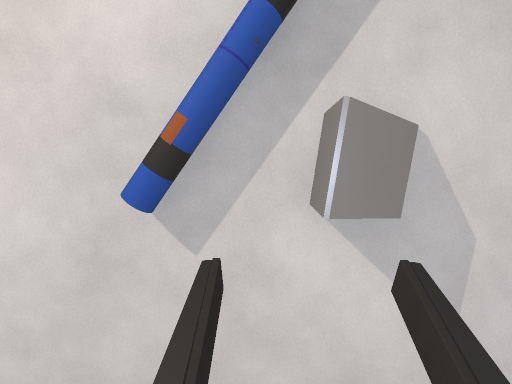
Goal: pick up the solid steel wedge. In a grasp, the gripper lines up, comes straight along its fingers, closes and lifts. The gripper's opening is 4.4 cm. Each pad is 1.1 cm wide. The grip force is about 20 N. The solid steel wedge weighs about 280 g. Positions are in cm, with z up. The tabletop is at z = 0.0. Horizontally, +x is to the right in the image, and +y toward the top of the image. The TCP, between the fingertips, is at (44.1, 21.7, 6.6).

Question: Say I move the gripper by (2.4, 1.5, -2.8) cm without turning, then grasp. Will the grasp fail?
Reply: Yes.
